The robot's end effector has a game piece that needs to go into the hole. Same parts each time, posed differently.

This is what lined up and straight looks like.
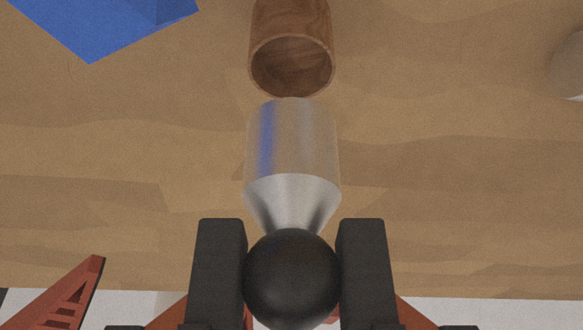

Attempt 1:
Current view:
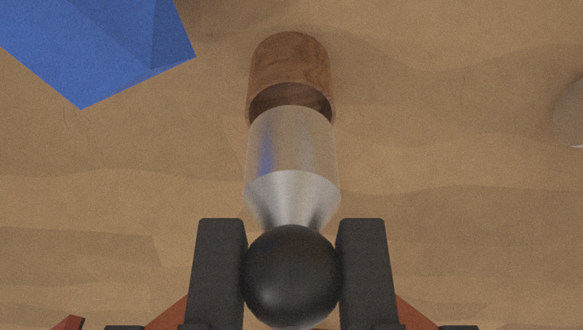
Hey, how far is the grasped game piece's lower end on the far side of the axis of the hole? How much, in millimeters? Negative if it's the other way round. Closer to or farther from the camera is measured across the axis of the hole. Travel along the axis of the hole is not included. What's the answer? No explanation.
0
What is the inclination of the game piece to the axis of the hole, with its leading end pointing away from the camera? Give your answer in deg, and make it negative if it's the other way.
0
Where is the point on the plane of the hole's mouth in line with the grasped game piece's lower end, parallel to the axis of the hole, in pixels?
(291, 116)
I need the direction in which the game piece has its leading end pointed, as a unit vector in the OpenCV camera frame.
[0.00, -0.74, 0.67]

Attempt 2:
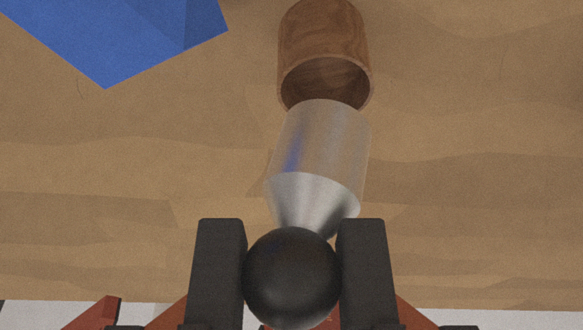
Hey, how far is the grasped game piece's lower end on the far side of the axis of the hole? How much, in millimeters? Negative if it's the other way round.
4
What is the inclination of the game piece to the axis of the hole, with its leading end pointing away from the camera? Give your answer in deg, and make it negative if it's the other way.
2
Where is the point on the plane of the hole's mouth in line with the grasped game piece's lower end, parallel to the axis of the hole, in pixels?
(325, 101)
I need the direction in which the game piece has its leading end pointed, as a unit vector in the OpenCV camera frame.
[0.24, -0.80, 0.55]

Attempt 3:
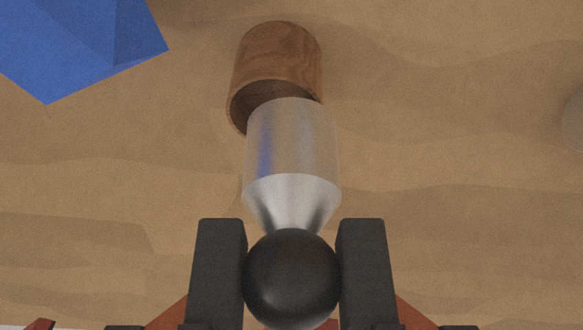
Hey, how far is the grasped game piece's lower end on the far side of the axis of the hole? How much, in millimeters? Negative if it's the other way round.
1
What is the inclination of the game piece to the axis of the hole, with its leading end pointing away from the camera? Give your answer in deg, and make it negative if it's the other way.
-5
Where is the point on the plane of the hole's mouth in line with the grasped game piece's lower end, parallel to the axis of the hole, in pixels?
(291, 118)
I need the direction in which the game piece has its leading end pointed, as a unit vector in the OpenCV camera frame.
[0.00, -0.83, 0.56]
